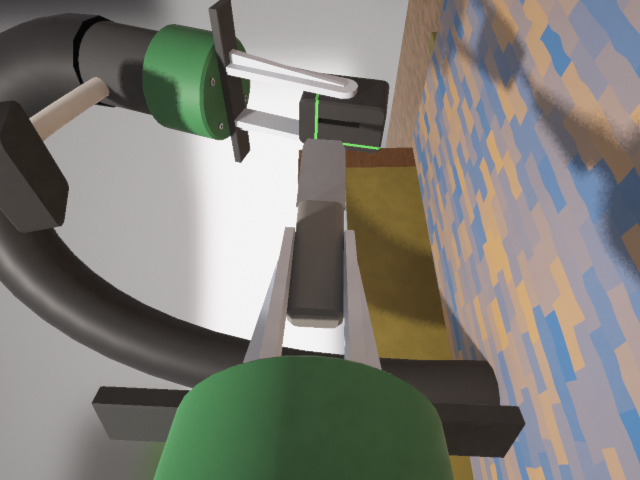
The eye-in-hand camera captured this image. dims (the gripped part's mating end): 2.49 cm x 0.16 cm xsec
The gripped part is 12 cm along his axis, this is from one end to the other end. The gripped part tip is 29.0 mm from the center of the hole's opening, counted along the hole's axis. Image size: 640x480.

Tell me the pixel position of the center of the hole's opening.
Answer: x=338, y=123

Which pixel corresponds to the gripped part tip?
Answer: x=324, y=140

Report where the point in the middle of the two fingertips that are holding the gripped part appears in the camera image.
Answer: x=319, y=237

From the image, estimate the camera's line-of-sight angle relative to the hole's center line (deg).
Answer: 35°

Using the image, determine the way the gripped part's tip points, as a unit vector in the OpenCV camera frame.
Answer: [0.03, -0.76, 0.65]

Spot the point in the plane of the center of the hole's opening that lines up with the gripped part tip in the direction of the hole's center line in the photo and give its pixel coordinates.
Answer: x=331, y=112

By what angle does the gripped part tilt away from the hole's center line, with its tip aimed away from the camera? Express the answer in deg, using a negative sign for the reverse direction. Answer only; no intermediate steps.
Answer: 2

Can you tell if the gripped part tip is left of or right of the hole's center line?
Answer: left

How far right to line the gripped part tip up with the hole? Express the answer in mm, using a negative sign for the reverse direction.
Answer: 6.2

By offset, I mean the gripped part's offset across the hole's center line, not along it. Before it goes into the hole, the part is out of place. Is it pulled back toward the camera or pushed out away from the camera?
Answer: Pulled back

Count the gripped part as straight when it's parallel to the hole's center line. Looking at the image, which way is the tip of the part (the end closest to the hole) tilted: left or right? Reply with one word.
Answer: left
